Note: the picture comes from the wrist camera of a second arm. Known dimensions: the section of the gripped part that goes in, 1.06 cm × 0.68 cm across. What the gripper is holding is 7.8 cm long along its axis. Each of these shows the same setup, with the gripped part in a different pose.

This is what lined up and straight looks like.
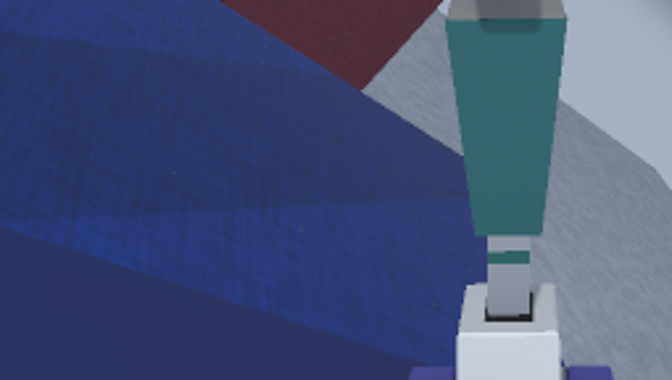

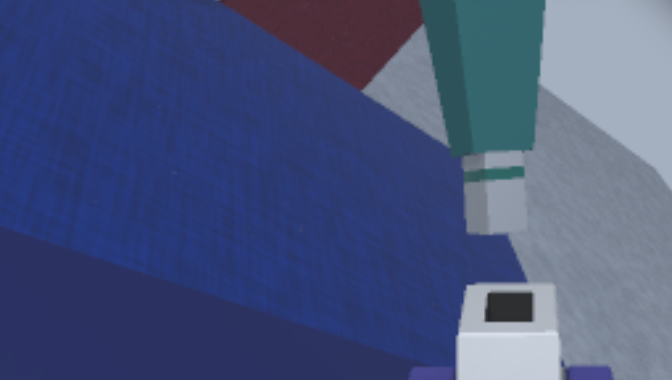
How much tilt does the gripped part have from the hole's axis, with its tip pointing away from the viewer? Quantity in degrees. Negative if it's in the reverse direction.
-16.0
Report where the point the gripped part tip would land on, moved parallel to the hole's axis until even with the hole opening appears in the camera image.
(497, 306)

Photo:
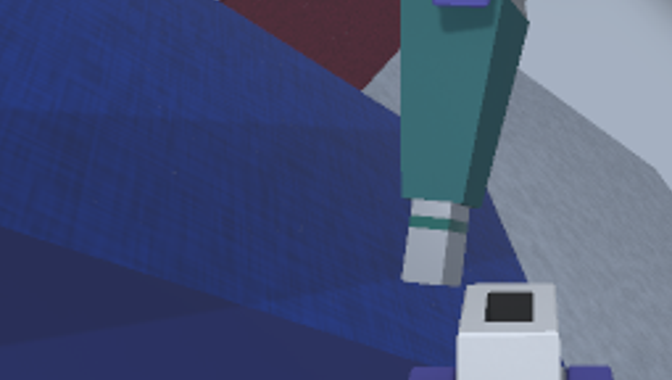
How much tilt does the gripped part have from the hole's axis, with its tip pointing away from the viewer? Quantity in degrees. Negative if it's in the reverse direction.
-19.8
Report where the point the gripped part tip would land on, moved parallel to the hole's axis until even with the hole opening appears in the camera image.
(431, 308)
